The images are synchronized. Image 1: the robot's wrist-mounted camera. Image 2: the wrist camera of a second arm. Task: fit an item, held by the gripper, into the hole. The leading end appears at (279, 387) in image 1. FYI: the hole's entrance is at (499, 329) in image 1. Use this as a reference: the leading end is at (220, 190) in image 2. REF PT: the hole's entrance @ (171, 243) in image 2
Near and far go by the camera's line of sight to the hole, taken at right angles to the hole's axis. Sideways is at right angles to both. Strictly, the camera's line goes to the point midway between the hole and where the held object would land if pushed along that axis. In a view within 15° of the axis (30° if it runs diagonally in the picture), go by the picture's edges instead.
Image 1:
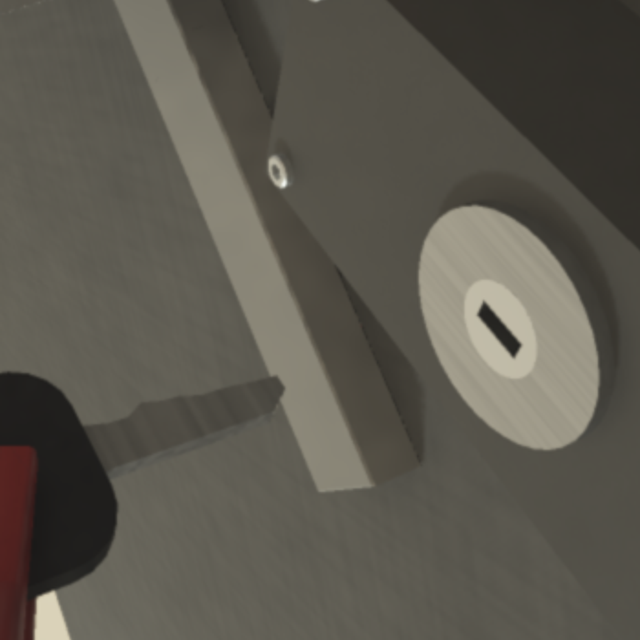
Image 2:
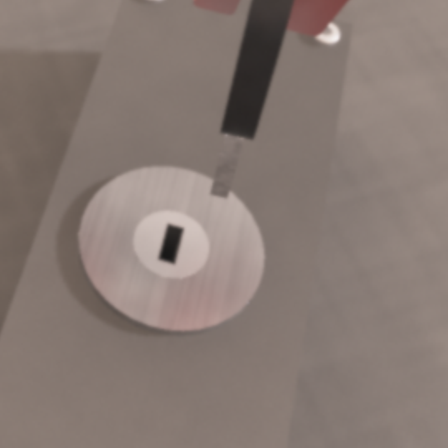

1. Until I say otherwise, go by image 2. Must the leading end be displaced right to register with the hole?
No
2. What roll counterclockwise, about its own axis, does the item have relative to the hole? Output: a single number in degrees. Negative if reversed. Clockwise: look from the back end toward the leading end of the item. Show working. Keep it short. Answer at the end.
Across its leading end, its midline runs from (211, 188) to (228, 192)
Matched to the hole, that would run from (211, 188) to (228, 192)
So it's rolled about 0°
Answer: 0
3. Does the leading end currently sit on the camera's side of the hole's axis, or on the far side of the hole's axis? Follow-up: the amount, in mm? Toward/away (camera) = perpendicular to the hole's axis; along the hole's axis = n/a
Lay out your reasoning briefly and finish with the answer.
Image 2: leading end at (220, 190), hole at (171, 243)
Image 1: leading end at (279, 387), hole at (499, 329)
Let g be the gap along the axis, d the offset away from image 2's camera, and s the offset to the right in image 2
s ≈ 3.6 mm
In image 2 it looks 9.3 mm out along the axis: 0.5 g + 0.87 d - 0.02 s = 9.3
In image 1 it looks 25.6 mm out along the axis: 0.83 g - 0.17 d + 0.53 s = 25.6
Solving: g = 27.5 mm, d = -5.0 mm
Answer: Camera's side, 5.0 mm
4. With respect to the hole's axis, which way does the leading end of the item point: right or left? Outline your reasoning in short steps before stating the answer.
Leading end at (220, 190)
30 mm back along its center line: (259, 41)
If it were straight, that would be at (285, 46)
The difference has a component of 26.3 px left
At about 9.54 px/mm, that's 26.3 / 9.54 = 2.8 mm
Its back end leans asin(2.8 / 30) = 5° that way, so its leading end points right
Answer: Right
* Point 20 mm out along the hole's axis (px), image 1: (361, 386)
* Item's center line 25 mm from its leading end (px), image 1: (87, 453)
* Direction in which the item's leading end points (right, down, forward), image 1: [0.90, -0.27, 0.34]
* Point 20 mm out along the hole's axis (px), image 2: (195, 181)
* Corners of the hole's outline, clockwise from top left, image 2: (167, 223), (184, 228), (175, 265), (157, 259)
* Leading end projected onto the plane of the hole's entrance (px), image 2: (181, 276)
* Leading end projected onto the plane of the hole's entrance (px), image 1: (465, 311)
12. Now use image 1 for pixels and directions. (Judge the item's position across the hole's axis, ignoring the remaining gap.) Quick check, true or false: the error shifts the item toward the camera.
False
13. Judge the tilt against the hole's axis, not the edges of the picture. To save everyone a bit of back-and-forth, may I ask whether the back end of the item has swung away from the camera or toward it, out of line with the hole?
Toward
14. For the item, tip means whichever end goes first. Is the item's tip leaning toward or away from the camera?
It's leaning away from the camera.
